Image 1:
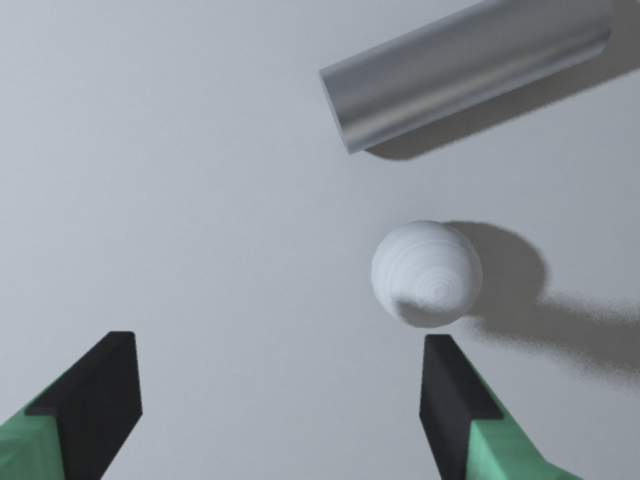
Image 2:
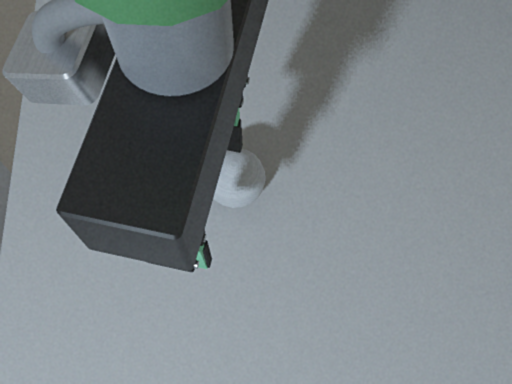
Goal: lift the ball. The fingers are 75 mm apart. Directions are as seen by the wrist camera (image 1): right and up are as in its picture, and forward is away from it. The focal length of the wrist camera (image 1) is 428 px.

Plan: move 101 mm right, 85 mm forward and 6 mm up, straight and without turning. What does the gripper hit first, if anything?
The ball

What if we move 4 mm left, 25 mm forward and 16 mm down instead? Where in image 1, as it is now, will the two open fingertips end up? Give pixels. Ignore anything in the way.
(158, 400) and (389, 402)

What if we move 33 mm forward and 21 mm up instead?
(180, 281) and (398, 283)
